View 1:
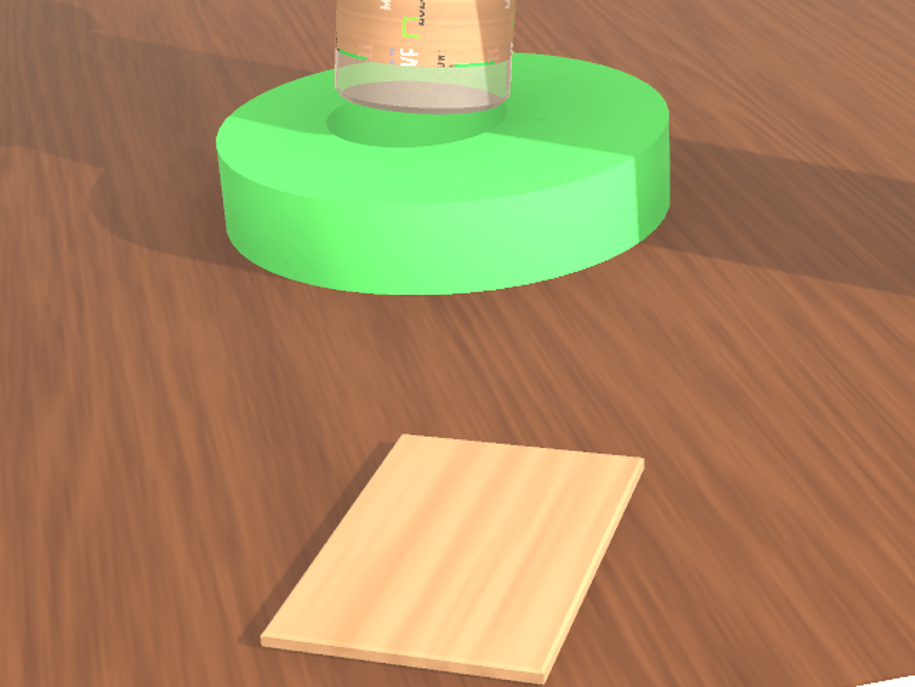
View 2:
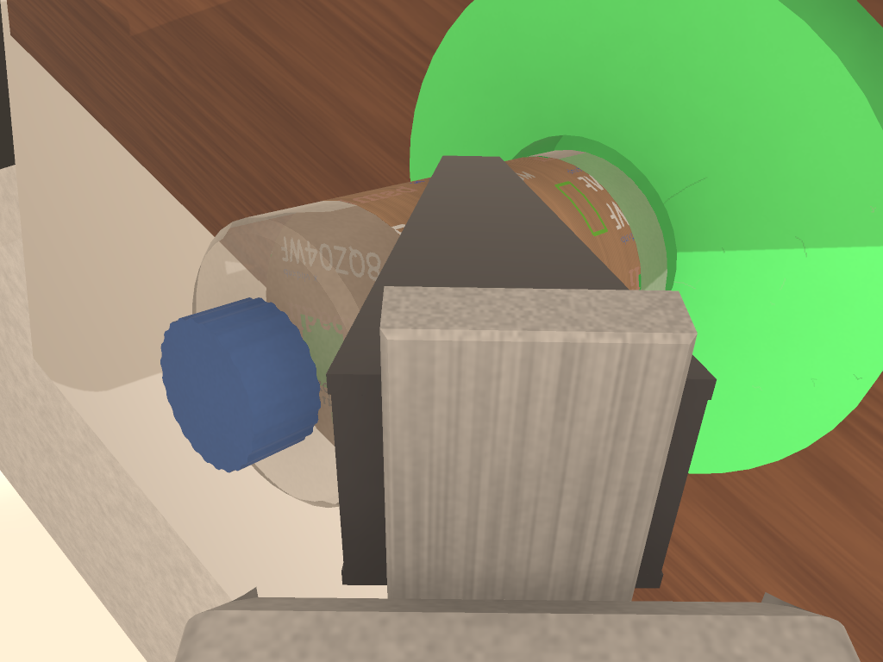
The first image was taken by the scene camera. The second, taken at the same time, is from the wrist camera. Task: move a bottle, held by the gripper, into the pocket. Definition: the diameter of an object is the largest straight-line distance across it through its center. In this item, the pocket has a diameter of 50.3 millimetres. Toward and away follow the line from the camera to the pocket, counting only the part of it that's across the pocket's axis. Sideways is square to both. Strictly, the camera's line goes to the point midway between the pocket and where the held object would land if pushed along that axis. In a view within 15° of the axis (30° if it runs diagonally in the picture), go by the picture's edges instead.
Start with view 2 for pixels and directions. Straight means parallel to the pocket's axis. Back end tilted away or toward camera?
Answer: toward
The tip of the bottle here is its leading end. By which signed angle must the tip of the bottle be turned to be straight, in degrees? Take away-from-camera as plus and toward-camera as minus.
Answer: -5°
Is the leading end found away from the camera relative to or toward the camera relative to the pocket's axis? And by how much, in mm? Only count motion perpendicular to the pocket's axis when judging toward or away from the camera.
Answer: toward, 2 mm
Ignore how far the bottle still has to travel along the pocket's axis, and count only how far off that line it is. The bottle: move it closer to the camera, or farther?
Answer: Farther
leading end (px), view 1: (421, 96)
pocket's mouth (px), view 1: (417, 115)
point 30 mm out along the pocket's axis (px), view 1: (409, 10)
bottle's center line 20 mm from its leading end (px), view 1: (425, 23)
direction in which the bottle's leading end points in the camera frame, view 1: [-0.05, 0.95, 0.32]
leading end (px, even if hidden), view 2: (575, 255)
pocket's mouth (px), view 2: (578, 240)
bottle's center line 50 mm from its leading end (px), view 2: (425, 312)
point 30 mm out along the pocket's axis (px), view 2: (500, 291)
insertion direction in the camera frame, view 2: [0.65, -0.43, 0.63]
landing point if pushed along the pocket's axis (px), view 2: (590, 245)
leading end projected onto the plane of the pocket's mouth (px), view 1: (423, 118)
